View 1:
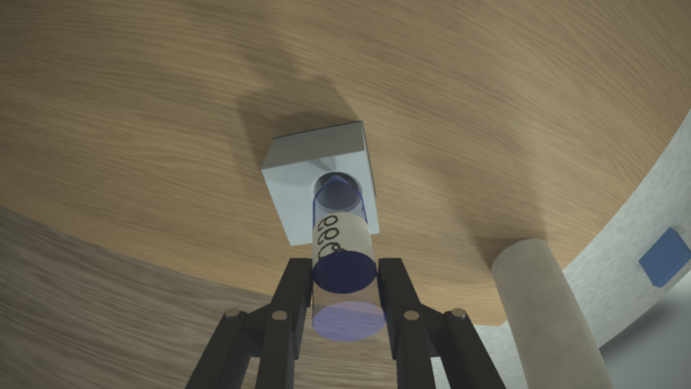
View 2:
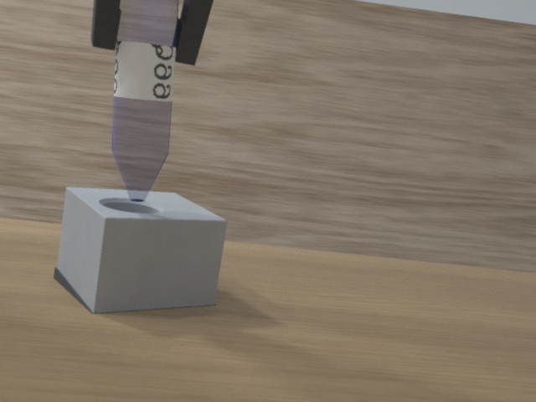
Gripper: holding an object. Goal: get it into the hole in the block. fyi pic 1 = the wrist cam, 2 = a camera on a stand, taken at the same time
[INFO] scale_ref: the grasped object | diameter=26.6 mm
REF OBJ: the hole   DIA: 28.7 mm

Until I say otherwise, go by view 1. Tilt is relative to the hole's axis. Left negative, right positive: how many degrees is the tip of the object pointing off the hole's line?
-4°
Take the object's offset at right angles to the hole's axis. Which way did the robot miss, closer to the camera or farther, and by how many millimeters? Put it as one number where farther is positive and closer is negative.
-12.9 mm
